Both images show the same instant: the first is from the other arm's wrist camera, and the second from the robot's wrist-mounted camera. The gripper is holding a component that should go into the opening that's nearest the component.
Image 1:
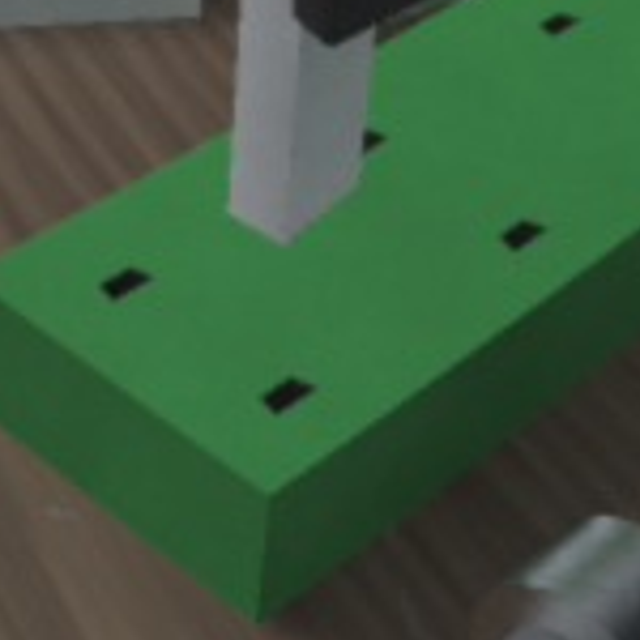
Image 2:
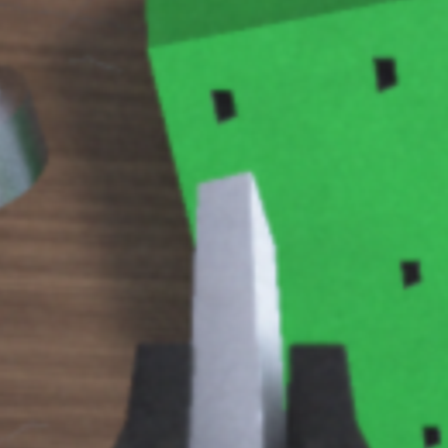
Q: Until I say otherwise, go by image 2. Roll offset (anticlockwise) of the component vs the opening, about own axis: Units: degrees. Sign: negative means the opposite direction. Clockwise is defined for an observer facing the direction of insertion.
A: 5

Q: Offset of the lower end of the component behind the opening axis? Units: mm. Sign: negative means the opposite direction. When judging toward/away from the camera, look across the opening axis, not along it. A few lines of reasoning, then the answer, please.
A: Image 2: tip at [236, 196], opening at [224, 105]
Image 1: tip at [291, 227], opening at [286, 394]
Let g be the gap along the axis, d the offset away from image 2's camera, and s the offset to the right in image 2
s ≈ -0.1 mm
In image 2 it looks 15.0 mm out along the axis: 0.57 g + 0.82 d = 15.0
In image 1 it looks -1.4 mm across the axis (right is positive): 0.68 d - 0.73 s = -1.4
Solving: g = 29.4 mm, d = -2.2 mm
So: -2.2

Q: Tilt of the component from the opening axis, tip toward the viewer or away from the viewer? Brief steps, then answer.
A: Tip at [236, 196]
30 mm back along its center line: [238, 327]
If it were straight, that would be at [255, 337]
The difference has a component of 11.9 px toward the viewer
At about 5.39 px/mm, that's 11.9 / 5.39 = 2.2 mm
Its back end leans asin(2.2 / 30) = 4° that way, so its tip points away from the viewer
So: Away

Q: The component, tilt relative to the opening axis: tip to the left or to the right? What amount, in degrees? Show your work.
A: Tip at [236, 196]
30 mm back along its center line: [238, 327]
If it were straight, that would be at [255, 337]
The difference has a component of 15.0 px to the left
At about 7.28 px/mm, that's 15.0 / 7.28 = 2.1 mm
Its back end leans asin(2.1 / 30) = 4° that way, so its tip points to the right
So: Right, 4 deg
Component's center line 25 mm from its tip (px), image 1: [304, 74]
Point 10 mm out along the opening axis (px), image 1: [291, 338]
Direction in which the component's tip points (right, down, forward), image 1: [0.00, 0.83, 0.56]
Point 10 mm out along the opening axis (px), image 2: [228, 136]
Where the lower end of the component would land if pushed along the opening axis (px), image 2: [222, 96]
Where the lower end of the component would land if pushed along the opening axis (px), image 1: [275, 401]
